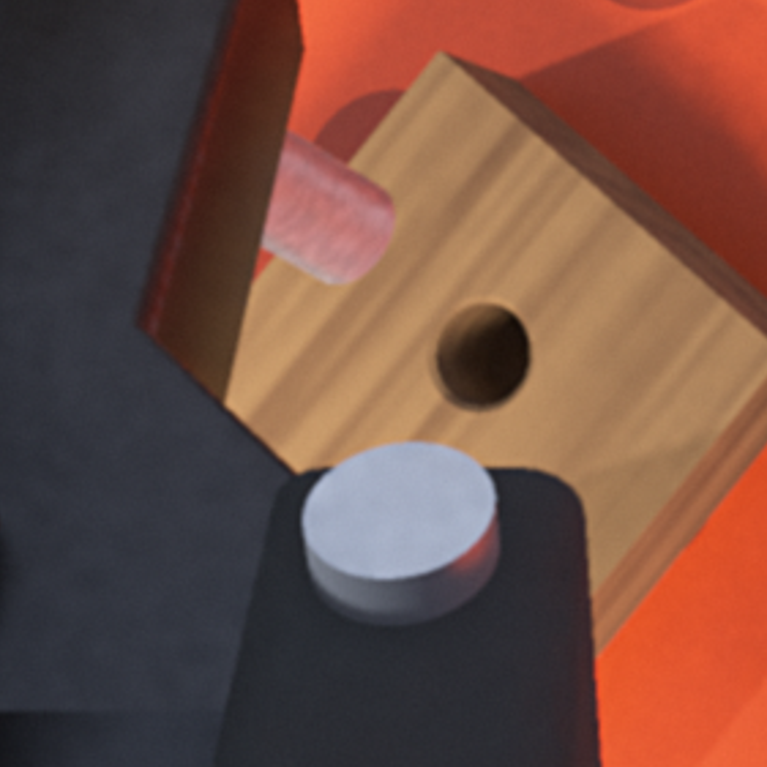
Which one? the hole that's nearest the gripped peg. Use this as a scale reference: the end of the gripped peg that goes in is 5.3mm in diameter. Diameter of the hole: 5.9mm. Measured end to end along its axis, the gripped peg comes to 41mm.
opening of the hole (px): (480, 353)
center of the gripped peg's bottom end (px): (351, 233)
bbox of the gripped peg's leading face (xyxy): [308, 182, 395, 284]
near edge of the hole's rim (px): (528, 359)
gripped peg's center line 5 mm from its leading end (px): (283, 193)
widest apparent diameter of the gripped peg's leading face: 111 px
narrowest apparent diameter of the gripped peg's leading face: 75 px
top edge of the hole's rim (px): (488, 302)
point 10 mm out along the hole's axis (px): (409, 349)
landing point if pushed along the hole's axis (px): (525, 263)
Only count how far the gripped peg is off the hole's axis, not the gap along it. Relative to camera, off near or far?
Near
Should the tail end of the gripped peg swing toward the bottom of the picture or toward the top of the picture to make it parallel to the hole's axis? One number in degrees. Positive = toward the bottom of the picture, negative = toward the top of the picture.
16
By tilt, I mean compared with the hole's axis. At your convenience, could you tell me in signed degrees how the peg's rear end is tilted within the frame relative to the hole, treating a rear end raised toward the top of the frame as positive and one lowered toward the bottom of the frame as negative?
+16°
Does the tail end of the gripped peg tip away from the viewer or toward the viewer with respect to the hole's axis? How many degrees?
away, 18°
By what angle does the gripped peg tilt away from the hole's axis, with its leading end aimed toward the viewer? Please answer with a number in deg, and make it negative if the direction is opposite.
18
